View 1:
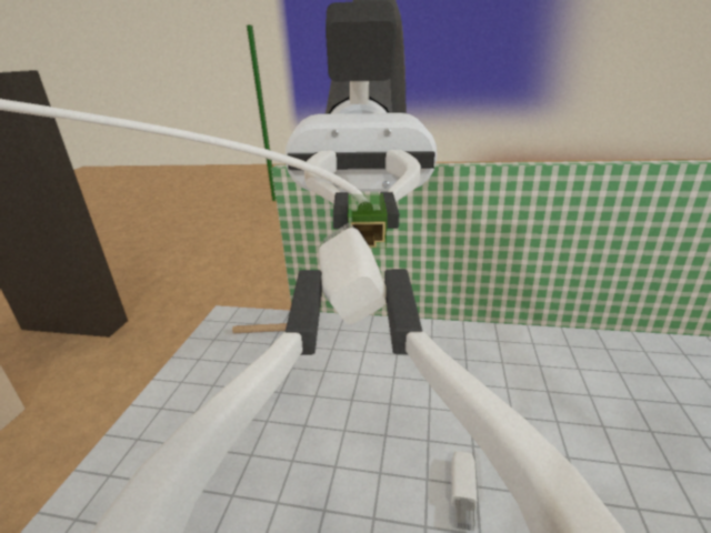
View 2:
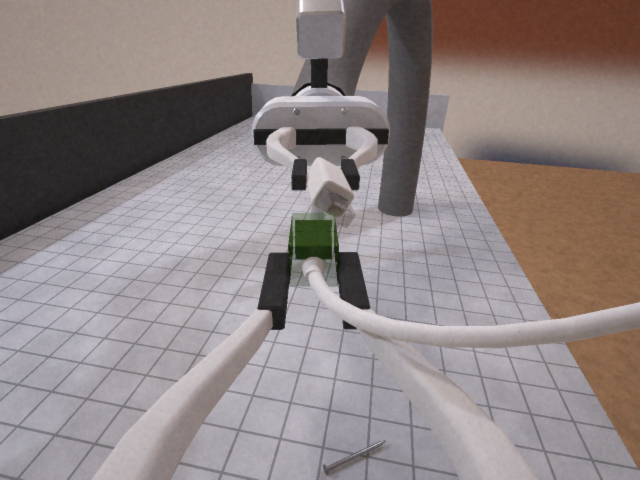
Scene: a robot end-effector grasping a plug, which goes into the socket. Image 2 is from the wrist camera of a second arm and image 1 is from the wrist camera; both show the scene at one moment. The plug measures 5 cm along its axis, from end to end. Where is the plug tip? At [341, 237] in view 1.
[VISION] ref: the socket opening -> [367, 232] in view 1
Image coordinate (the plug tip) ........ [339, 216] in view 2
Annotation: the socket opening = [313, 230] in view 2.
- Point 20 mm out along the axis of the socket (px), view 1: [369, 255]
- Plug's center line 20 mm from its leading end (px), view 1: [346, 257]
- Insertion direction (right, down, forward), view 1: [0.01, -0.47, 0.88]
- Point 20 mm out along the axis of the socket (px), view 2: [313, 210]
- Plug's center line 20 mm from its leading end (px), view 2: [331, 195]
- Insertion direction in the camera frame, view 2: [0.00, 0.45, -0.89]
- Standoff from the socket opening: 9 mm
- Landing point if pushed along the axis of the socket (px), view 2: [340, 225]
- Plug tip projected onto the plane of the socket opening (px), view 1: [341, 228]
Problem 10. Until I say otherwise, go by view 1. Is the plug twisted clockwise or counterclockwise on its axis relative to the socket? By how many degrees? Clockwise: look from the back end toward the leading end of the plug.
31.1° counterclockwise
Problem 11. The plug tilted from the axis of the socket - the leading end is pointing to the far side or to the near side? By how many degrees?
4.2° to the far side
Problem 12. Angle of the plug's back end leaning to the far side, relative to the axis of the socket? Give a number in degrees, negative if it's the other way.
-4.2
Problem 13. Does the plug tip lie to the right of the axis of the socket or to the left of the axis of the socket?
Left
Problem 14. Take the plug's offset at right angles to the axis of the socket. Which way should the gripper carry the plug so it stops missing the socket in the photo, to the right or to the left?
It should carry it to the right.
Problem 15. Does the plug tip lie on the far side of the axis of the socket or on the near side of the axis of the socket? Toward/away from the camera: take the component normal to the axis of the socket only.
Near side
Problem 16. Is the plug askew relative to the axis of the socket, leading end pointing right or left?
Left
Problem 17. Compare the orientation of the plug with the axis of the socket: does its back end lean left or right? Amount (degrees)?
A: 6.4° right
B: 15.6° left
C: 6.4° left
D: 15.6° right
A
